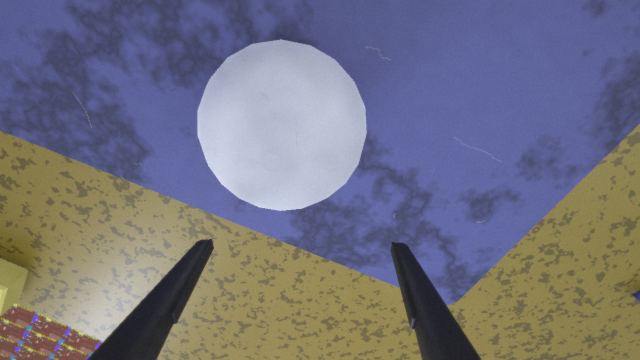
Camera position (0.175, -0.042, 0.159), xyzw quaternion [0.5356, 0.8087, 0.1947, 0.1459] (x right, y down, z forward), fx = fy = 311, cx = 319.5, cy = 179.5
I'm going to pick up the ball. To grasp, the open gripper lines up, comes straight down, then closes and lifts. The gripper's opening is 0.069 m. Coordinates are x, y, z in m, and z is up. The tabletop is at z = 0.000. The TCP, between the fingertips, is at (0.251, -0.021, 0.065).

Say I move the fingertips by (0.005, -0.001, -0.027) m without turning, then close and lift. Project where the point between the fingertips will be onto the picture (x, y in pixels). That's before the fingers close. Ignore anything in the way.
(299, 214)

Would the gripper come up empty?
Yes

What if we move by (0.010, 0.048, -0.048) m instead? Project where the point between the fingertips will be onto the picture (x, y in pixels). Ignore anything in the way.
(380, 228)

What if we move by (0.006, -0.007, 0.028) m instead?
(266, 308)

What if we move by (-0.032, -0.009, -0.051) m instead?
(316, 122)

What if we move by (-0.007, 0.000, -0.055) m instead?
(314, 168)
